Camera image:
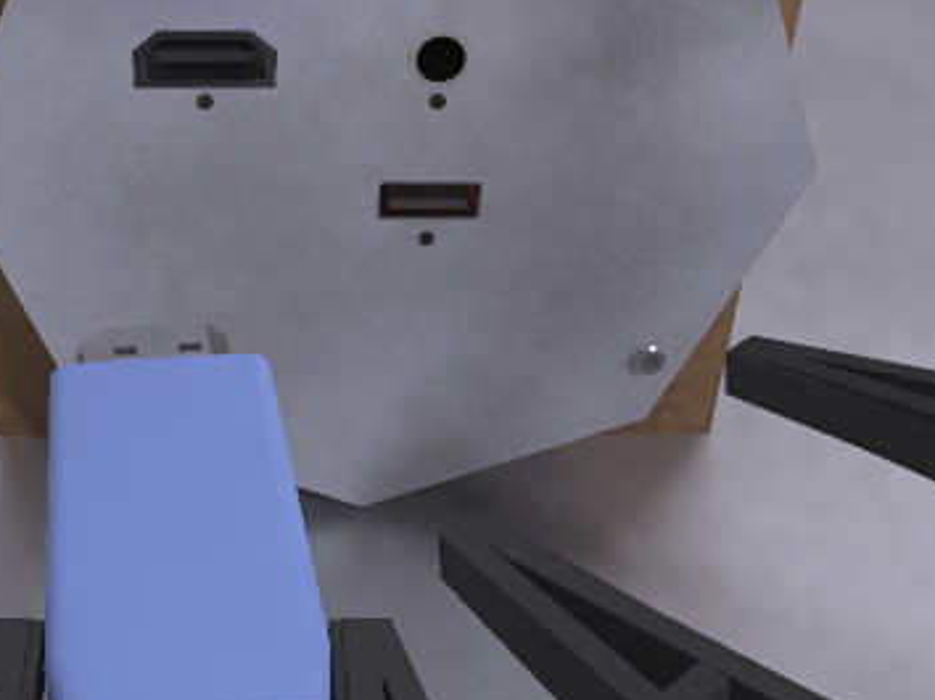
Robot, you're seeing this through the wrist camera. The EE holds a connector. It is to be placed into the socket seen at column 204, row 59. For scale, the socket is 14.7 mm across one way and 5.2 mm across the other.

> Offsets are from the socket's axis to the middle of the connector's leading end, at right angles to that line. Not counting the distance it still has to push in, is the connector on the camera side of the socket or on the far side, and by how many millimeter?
On the far side, 14 mm.
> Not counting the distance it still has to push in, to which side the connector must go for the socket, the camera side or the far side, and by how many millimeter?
To the camera side, 14 mm.
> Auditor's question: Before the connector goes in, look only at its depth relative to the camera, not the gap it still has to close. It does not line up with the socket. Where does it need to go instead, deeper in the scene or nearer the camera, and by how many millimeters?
Nearer the camera, 14 mm
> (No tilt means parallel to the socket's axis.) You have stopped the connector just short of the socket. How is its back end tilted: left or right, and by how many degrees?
Right, 6°
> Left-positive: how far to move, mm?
-3 mm
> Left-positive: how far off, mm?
3 mm
